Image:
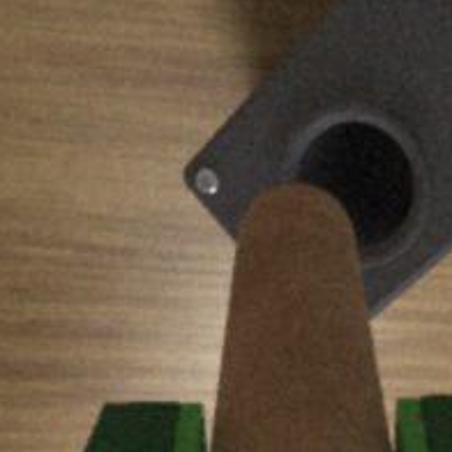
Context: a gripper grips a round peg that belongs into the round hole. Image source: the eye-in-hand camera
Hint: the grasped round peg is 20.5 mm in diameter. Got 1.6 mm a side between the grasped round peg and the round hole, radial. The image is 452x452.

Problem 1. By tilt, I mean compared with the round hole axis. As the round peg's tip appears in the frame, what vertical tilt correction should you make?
Tip tilted down

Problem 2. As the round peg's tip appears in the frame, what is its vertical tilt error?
Tip tilted up

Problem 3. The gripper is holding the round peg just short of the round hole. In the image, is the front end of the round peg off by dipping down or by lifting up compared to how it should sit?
up

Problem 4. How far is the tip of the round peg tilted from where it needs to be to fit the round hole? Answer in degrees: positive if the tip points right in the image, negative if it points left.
-19°

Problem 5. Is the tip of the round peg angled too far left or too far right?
Too far left

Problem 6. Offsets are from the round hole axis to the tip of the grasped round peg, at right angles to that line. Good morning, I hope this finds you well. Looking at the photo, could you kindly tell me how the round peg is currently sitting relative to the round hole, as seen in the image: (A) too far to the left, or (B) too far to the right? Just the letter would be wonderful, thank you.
A

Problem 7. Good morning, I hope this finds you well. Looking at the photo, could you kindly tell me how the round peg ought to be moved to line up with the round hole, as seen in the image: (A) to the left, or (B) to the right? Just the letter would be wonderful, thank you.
B

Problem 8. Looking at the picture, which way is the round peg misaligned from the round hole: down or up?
Down

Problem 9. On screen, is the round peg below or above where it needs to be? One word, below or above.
below

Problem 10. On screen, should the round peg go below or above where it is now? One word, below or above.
above
